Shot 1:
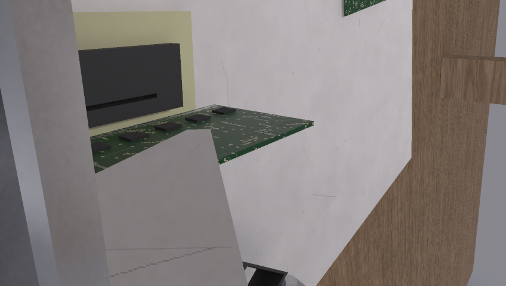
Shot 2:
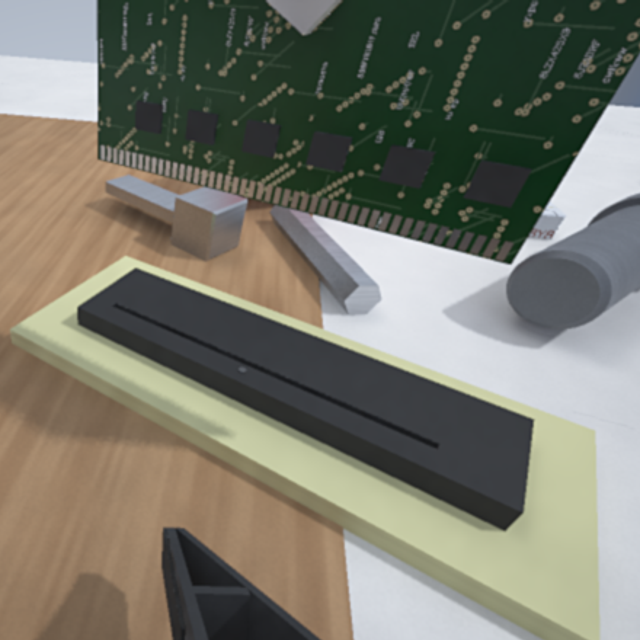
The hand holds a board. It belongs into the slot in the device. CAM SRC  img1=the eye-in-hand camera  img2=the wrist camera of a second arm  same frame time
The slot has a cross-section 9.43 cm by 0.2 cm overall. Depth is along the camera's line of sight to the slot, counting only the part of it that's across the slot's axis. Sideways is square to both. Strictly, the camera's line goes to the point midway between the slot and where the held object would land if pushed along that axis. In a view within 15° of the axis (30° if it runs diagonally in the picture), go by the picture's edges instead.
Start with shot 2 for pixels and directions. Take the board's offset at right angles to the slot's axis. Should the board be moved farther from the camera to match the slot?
No
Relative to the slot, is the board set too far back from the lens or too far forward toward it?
Too far back from the lens, 2.5 mm.
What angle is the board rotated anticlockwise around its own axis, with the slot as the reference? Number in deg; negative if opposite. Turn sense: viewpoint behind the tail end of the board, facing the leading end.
+1
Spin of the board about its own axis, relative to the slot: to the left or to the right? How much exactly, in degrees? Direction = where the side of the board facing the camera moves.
1 degree right
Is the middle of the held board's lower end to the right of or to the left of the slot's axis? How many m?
0.0054 m left
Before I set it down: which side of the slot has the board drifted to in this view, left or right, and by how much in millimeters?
Left, 5.4 millimeters
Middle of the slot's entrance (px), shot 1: (66, 112)
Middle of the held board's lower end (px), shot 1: (118, 131)
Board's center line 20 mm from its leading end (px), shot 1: (156, 141)
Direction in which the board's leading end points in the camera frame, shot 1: [-0.78, -0.18, 0.60]
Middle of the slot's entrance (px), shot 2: (248, 363)
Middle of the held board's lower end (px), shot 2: (263, 201)
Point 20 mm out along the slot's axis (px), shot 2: (264, 302)
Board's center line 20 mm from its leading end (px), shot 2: (285, 103)
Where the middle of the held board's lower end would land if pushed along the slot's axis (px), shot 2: (230, 353)
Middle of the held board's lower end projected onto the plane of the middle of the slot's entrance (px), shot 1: (51, 113)
